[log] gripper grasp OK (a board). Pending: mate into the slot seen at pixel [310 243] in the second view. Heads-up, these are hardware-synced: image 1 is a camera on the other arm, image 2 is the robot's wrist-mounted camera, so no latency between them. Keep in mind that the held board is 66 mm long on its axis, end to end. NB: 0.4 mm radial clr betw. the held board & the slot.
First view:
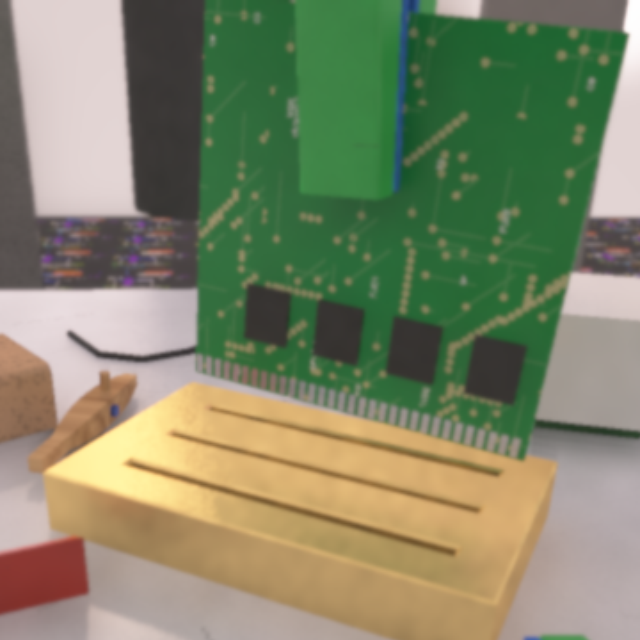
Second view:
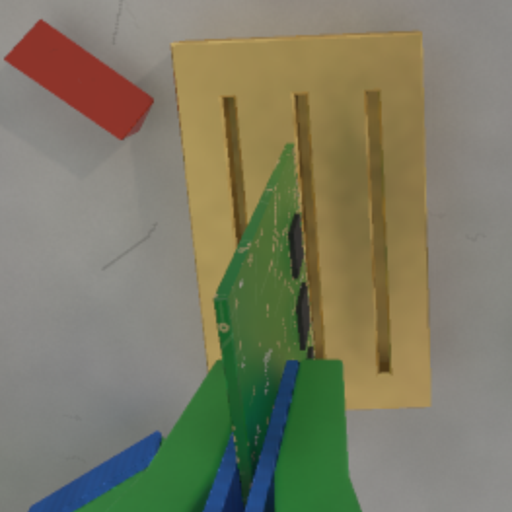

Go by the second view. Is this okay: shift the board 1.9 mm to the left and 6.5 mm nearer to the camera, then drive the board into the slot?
Not yet. Swing the board's back end 3° nearer to the camera, pivoting on its leading end. Then make that move, and slide it straight in.
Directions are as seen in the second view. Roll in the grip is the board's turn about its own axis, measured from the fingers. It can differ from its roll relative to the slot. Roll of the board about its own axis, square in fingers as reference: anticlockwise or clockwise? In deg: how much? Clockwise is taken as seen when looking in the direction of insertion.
Anticlockwise, 3°
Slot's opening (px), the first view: [313, 467]
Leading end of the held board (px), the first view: [349, 412]
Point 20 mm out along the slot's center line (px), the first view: [317, 371]
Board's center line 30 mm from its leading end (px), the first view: [369, 251]
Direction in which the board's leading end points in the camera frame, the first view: [-0.08, 0.88, 0.47]
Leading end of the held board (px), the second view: [305, 295]
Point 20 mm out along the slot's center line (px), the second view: [300, 276]
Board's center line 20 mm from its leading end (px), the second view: [295, 345]
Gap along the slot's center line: 13.3 mm
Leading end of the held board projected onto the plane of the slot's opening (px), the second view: [311, 272]
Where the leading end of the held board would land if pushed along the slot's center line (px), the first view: [345, 475]
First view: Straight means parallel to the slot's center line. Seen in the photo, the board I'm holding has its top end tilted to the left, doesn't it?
No
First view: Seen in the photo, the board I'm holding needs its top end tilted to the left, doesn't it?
Yes
